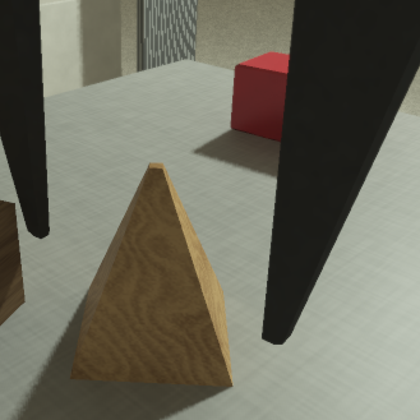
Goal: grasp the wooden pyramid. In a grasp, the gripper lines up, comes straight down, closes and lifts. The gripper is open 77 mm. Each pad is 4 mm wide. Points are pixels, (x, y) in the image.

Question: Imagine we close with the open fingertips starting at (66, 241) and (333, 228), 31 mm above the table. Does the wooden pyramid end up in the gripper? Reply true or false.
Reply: true
